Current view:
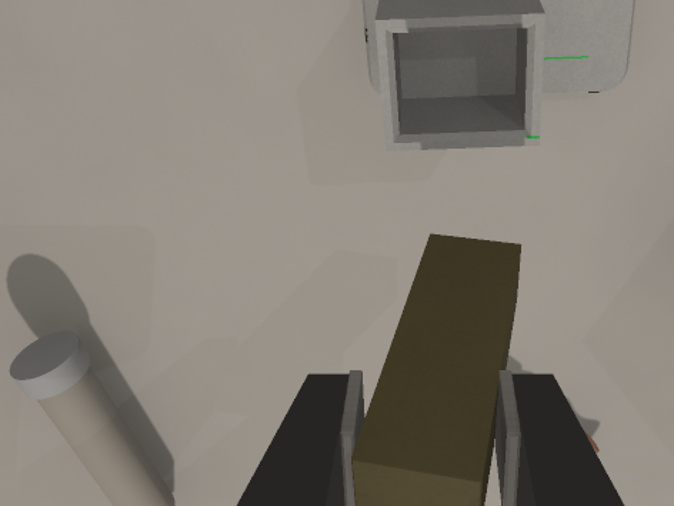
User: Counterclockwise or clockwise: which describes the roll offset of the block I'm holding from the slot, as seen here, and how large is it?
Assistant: Clockwise, 2.3°.
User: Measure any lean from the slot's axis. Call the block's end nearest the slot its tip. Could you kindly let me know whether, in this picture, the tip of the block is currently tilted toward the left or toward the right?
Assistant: The tip is tilted toward the right.
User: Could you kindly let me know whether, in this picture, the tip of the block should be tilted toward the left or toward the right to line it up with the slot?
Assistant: The tip should be tilted toward the left.
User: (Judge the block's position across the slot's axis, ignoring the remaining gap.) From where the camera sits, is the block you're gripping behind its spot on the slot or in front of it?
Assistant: Behind
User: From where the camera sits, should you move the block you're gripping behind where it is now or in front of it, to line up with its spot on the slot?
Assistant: In front
